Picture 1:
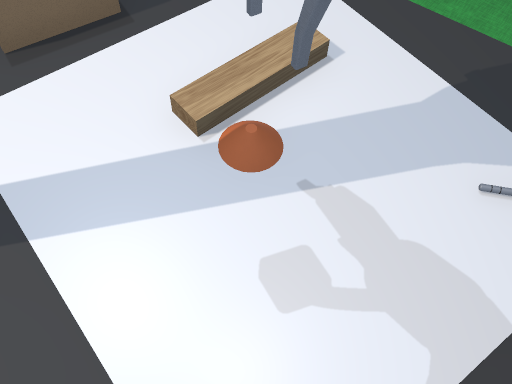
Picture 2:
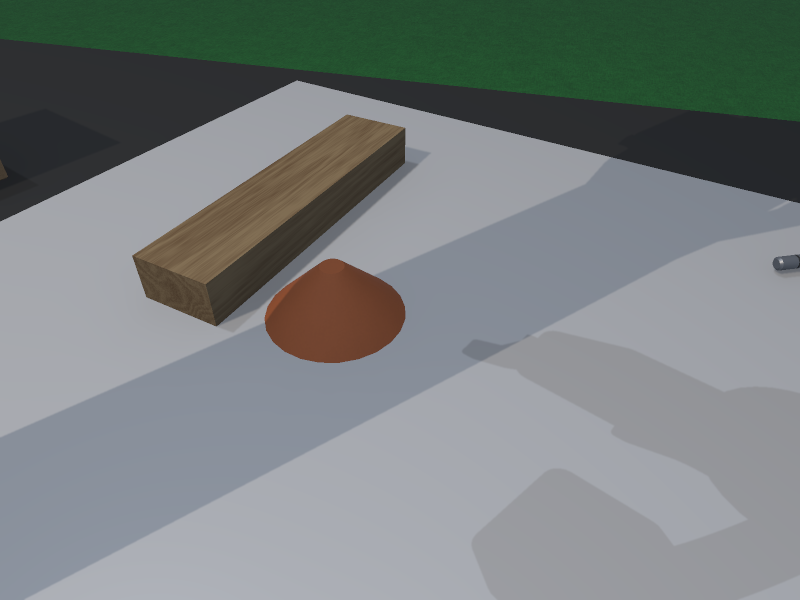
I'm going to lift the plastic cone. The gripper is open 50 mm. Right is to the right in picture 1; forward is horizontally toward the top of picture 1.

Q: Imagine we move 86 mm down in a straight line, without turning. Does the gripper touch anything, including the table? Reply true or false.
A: false
